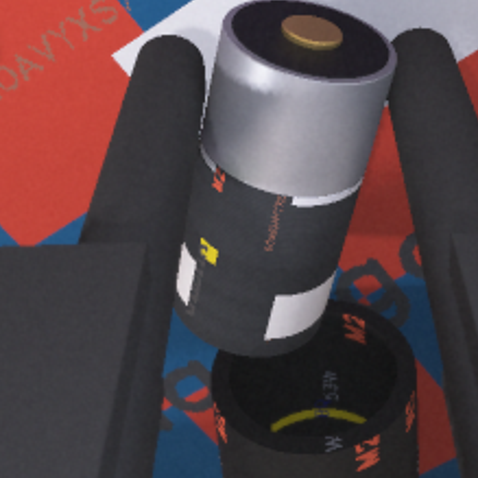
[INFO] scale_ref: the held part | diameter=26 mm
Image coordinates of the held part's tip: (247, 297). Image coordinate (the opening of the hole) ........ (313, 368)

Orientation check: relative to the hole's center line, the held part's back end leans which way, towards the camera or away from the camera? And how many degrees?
Towards, 4 degrees
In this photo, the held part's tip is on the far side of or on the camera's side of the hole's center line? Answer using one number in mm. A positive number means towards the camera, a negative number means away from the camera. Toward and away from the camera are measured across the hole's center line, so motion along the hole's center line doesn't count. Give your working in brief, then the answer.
Leading end at (247, 297), hole at (313, 368)
Gap along the axis ≈ 13.6 mm
Pushed straight in, it lands at (254, 361)
Its miss has a component of 13.6 px away from the camera
Scale that way ≈ 4.3 px/mm
Offset = 13.6 / 4.3 = 3.2 mm
=> -3.2
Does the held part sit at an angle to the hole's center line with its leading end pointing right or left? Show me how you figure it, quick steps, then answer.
Leading end at (247, 297)
50 mm back along its center line: (311, 36)
If it were straight, that would be at (217, 23)
The difference has a component of 92.1 px right
At about 6.84 px/mm, that's 92.1 / 6.84 = 13.5 mm
Its back end leans asin(13.5 / 50) = 16° that way, so its leading end points left
=> Left
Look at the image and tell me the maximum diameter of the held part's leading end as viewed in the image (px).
154 px
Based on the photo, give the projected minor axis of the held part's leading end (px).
109 px
